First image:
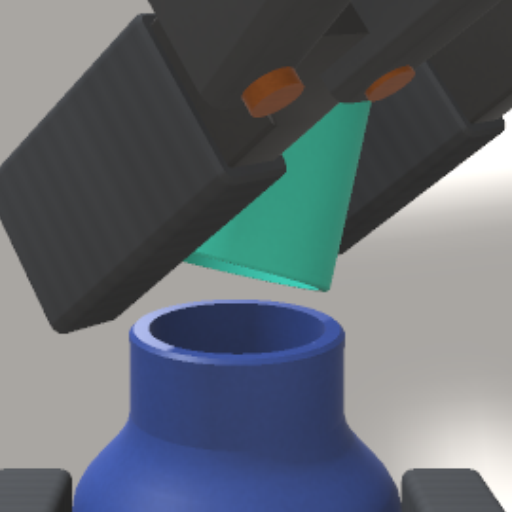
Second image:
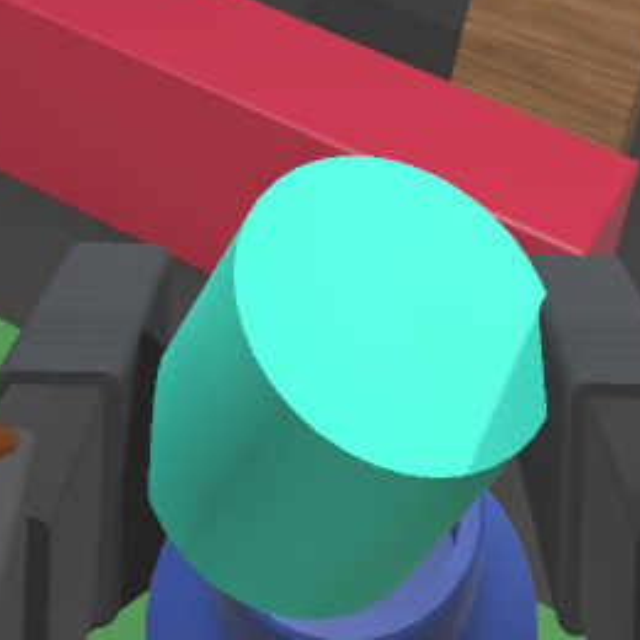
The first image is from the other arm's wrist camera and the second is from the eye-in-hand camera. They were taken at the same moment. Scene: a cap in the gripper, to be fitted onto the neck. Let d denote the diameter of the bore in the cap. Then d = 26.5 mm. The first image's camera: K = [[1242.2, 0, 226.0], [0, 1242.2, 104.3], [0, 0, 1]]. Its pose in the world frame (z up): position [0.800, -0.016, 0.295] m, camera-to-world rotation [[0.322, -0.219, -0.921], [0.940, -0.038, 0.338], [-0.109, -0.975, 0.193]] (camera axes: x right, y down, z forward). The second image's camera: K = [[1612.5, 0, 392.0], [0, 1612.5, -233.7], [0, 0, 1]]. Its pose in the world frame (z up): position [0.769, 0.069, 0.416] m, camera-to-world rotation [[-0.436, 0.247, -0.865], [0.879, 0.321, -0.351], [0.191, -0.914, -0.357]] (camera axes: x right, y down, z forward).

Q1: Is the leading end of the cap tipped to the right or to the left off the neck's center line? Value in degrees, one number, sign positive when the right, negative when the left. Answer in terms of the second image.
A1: -21.0

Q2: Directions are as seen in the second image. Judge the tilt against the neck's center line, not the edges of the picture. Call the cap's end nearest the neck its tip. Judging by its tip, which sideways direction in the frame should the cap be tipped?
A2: Right

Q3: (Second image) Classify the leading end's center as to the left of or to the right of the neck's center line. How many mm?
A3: 5 mm left

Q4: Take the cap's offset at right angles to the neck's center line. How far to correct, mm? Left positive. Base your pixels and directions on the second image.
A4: -5 mm
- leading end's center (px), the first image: (207, 263)
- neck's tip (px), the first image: (236, 326)
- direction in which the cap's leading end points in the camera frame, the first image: [-0.23, 0.96, -0.17]
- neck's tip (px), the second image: (348, 502)
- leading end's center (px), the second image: (290, 454)
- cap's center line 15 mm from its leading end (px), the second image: (354, 367)
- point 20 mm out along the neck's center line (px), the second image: (353, 385)
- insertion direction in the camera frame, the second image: [-0.04, 0.79, 0.62]
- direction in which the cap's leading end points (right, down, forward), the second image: [-0.40, 0.73, 0.56]
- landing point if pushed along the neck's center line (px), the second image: (290, 503)
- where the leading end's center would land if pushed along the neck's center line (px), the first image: (207, 337)

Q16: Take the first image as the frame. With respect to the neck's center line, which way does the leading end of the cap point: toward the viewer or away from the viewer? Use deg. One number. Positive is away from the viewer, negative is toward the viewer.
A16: -16.3

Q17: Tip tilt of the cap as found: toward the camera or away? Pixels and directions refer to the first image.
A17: As found, the tip is tilted 16.3° toward the camera.
